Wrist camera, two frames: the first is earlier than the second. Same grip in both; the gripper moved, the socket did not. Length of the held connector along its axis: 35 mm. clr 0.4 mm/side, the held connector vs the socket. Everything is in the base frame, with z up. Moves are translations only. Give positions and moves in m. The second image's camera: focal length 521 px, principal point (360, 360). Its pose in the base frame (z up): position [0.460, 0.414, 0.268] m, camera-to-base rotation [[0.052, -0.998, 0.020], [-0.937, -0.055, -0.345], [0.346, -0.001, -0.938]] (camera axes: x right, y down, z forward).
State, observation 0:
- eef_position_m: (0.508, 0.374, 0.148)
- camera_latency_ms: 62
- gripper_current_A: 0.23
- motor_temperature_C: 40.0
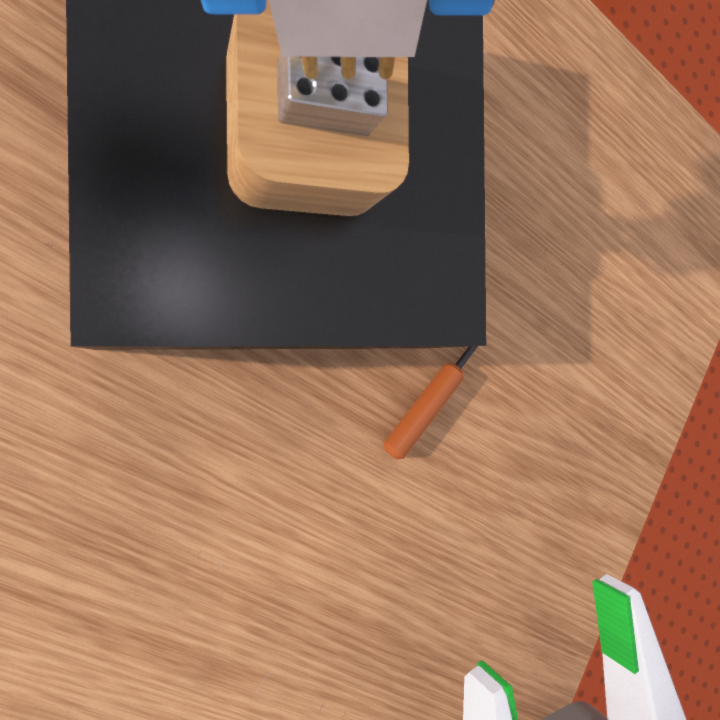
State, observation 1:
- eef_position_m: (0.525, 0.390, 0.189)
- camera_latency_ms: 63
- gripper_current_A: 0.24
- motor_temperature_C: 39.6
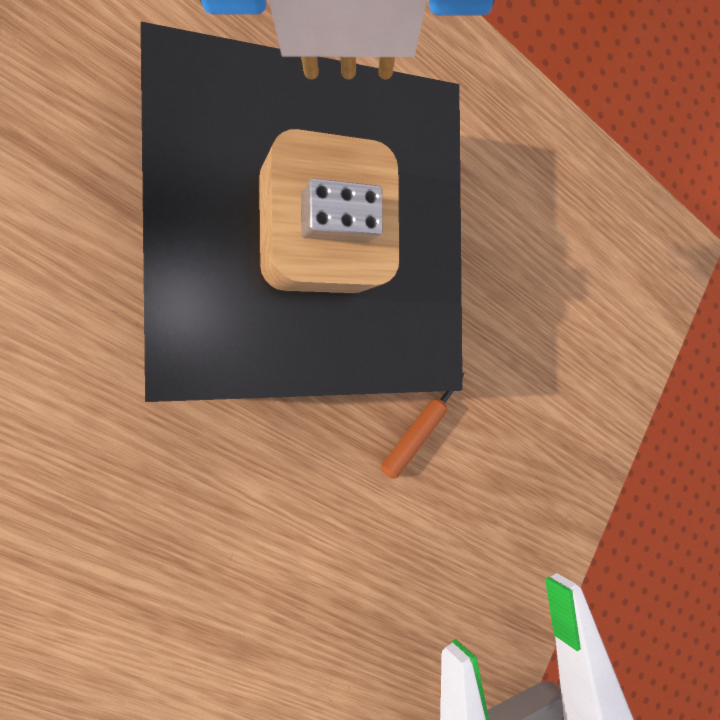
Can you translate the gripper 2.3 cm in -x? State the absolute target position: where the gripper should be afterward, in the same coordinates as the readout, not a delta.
(0.502, 0.390, 0.189)

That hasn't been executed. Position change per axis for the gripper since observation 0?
(0.017, 0.016, 0.041)
